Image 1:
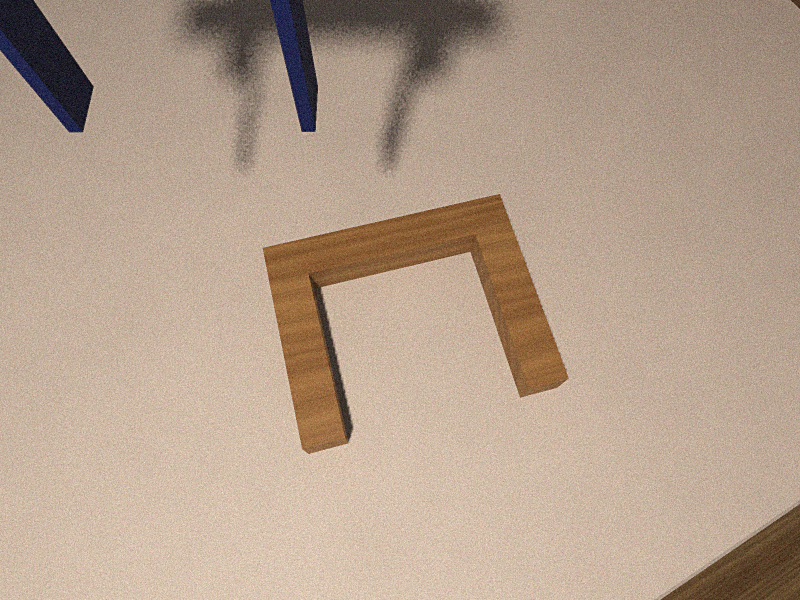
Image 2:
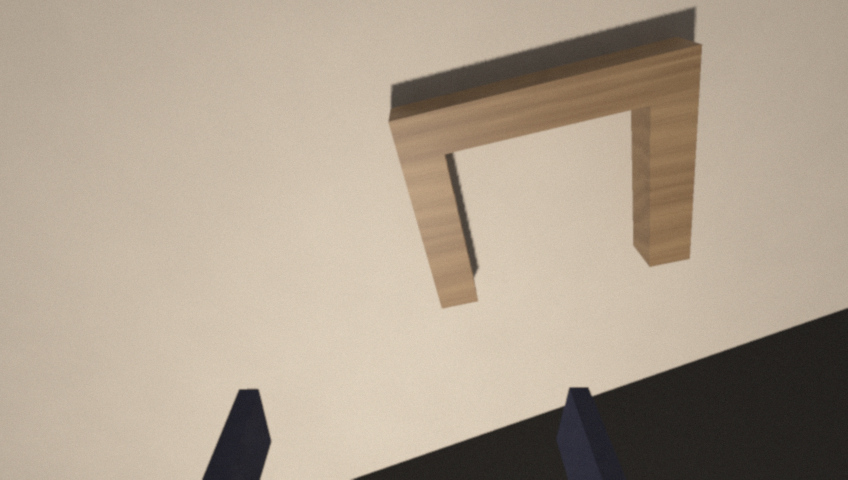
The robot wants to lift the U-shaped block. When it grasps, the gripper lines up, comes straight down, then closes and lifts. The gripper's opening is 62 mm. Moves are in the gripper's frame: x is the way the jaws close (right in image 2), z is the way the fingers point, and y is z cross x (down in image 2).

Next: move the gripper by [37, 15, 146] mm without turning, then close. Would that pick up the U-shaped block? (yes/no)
no
